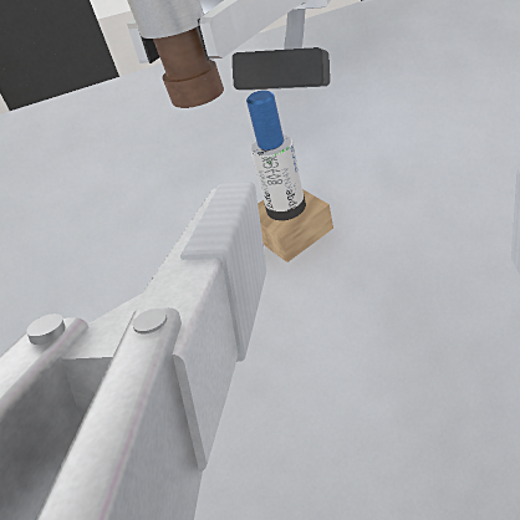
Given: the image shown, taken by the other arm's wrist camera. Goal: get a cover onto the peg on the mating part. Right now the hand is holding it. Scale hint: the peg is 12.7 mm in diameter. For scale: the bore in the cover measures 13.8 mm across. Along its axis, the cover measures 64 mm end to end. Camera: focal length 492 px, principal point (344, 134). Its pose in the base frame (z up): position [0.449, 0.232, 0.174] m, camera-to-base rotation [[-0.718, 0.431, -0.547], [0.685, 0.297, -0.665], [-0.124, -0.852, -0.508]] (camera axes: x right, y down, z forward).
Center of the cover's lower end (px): (198, 95)
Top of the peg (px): (259, 95)
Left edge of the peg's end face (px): (248, 98)
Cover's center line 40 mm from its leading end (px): (168, 10)
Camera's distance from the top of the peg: 22.5 cm
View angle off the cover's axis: 68 degrees
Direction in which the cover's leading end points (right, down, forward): [0.17, 0.85, 0.50]
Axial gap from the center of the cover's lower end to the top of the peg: 1 mm
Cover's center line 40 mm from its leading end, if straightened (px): (171, 10)
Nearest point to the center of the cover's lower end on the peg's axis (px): (259, 92)
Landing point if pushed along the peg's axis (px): (199, 98)

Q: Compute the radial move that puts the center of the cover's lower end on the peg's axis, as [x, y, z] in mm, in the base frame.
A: [-18.1, 23.0, 0.0]

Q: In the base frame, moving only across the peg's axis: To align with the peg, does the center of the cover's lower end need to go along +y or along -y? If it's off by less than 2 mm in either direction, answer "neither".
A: +y

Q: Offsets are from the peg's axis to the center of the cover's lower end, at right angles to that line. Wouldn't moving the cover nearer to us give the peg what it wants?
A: Yes

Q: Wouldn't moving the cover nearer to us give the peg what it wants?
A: Yes

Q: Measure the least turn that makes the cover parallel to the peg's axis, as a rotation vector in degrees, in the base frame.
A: [-2, -2, 0]
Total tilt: 2 degrees
